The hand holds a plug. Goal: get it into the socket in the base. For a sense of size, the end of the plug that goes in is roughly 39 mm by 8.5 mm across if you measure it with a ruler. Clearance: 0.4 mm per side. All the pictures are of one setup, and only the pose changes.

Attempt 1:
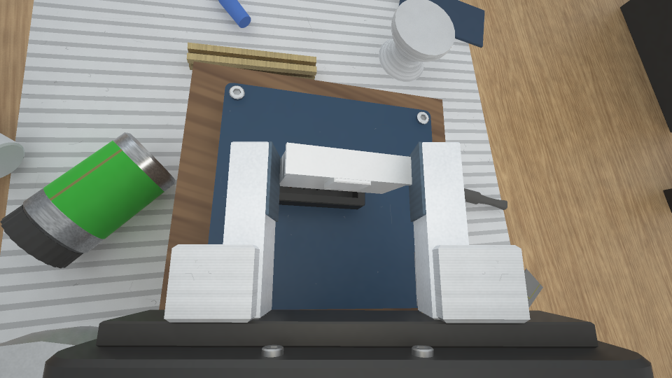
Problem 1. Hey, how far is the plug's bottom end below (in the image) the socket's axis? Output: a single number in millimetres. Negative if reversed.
3.8

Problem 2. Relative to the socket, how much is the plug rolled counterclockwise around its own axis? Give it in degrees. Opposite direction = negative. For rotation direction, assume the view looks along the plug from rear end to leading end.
0.8

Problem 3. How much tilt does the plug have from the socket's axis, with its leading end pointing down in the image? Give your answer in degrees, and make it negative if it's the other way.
-3.7
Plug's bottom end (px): (332, 178)

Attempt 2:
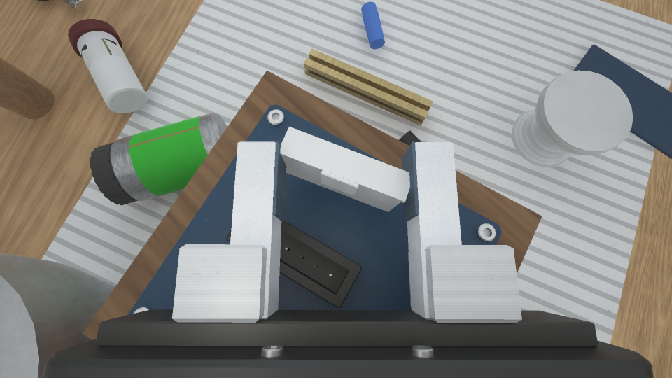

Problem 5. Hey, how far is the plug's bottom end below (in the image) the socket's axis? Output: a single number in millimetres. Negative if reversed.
-25.2

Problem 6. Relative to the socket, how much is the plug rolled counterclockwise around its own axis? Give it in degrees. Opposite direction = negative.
8.9

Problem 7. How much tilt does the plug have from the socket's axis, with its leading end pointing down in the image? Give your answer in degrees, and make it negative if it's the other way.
0.8
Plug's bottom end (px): (341, 181)

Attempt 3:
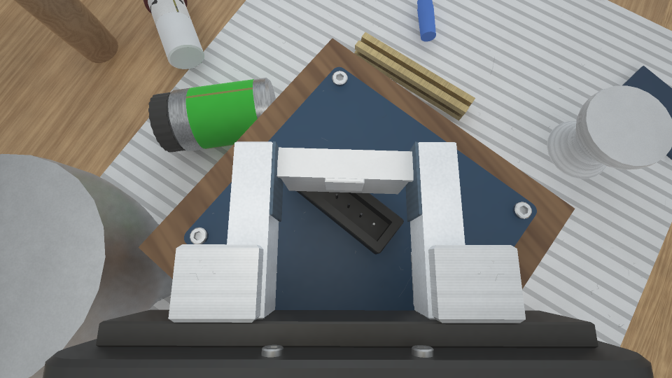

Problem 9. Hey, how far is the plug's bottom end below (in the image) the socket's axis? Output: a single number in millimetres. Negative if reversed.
-5.1

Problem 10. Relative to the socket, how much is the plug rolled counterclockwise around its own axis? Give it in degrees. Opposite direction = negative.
37.0

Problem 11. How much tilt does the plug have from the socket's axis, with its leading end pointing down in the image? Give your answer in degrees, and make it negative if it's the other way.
0.0
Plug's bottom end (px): (343, 181)

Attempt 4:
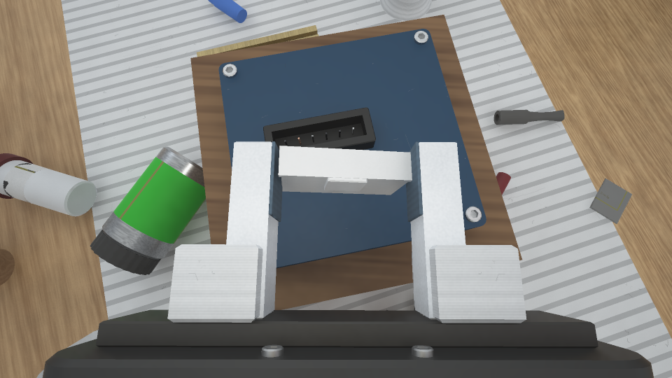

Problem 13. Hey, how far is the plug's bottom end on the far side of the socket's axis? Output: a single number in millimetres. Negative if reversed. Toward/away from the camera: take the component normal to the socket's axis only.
-26.2

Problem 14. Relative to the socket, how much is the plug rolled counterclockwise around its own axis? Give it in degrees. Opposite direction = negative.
-11.3

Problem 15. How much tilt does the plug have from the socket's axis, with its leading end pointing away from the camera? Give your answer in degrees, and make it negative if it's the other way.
-0.4
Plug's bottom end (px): (337, 181)
